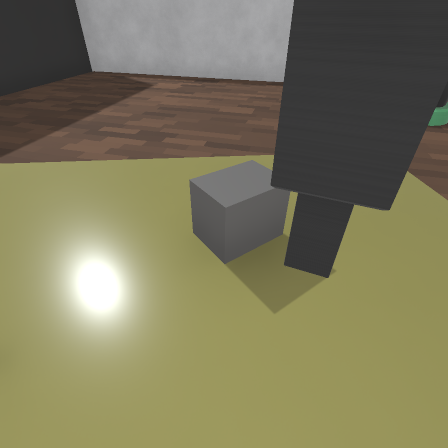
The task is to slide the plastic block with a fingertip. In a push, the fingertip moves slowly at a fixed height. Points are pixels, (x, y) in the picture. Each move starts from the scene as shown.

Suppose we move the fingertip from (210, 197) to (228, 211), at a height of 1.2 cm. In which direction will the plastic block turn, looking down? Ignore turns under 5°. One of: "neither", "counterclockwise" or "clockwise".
neither

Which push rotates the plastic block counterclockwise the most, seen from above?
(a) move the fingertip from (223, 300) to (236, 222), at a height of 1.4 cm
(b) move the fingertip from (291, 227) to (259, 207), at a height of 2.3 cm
(b)
